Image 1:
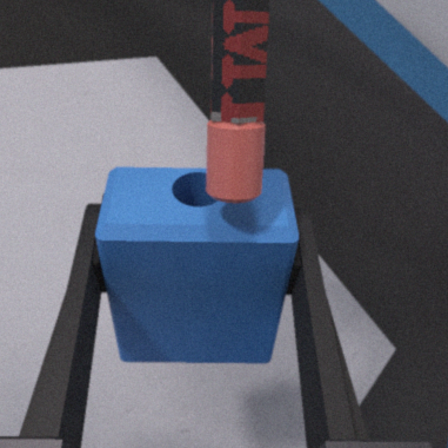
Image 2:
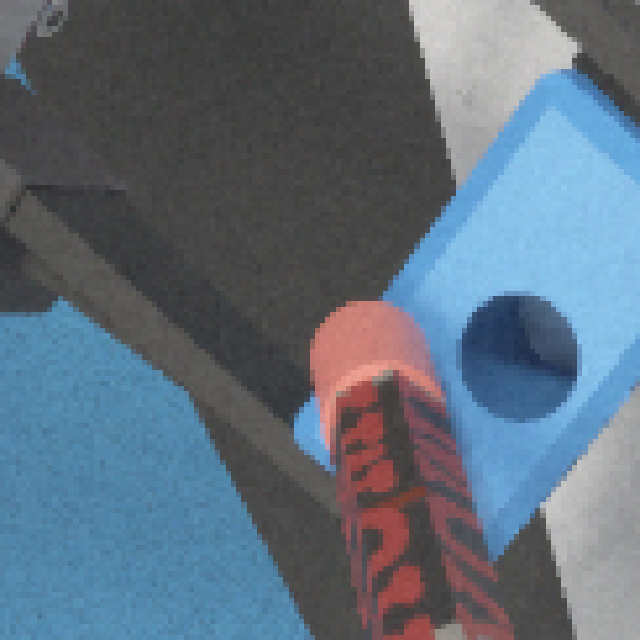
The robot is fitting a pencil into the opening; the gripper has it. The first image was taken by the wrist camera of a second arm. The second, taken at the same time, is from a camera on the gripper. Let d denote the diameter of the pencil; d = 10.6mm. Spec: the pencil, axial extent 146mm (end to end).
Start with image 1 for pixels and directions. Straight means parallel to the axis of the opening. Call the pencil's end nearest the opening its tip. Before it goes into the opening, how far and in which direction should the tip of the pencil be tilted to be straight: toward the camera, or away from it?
25° away from the camera
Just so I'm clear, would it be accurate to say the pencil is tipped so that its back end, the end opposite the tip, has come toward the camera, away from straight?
No
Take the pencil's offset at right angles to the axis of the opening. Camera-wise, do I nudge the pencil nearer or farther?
farther
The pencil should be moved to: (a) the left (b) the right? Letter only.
a
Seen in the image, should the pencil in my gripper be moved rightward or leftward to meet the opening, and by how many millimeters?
Leftward, 7.3 mm
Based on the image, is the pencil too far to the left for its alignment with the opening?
No
